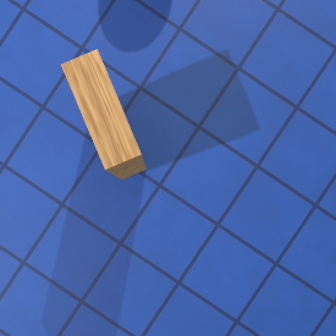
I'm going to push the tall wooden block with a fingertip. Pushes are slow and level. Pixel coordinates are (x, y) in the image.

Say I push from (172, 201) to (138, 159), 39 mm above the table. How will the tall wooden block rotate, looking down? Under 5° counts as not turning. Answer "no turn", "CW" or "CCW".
no turn
